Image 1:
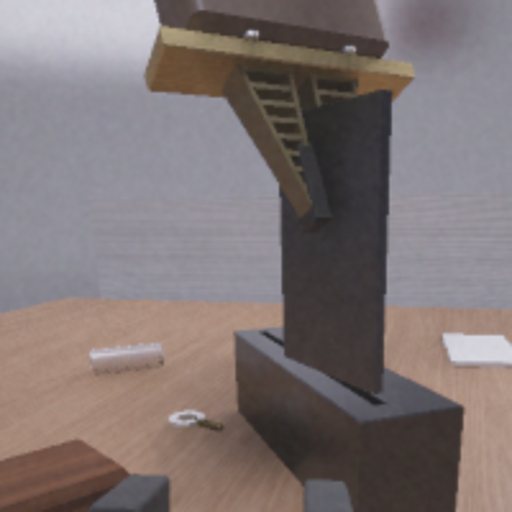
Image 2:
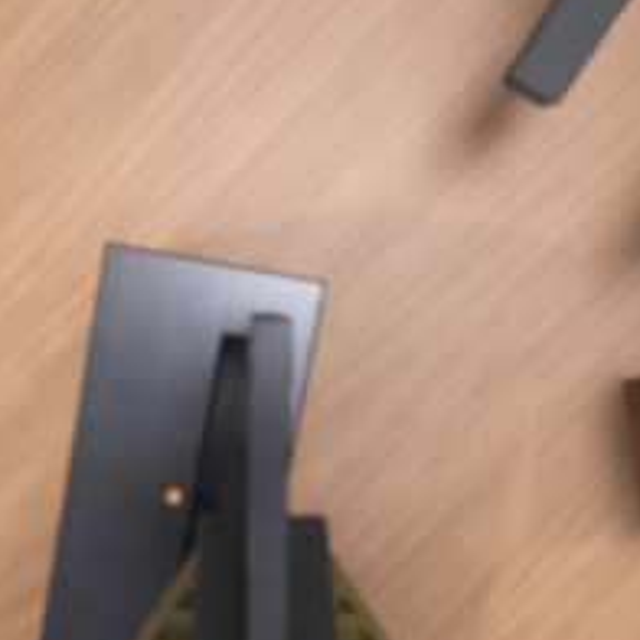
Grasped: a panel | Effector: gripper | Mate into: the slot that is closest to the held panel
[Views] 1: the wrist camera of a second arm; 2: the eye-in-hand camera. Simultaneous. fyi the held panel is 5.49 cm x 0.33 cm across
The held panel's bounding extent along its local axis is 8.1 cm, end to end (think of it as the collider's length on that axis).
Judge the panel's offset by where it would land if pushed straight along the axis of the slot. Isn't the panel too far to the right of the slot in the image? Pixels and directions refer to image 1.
No
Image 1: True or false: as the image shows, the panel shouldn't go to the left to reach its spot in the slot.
True
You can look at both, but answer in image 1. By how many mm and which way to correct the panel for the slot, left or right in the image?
5.2 mm right
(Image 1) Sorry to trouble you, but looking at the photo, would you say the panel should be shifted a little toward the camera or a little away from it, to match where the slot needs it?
away
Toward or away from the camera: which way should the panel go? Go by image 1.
Away from the camera
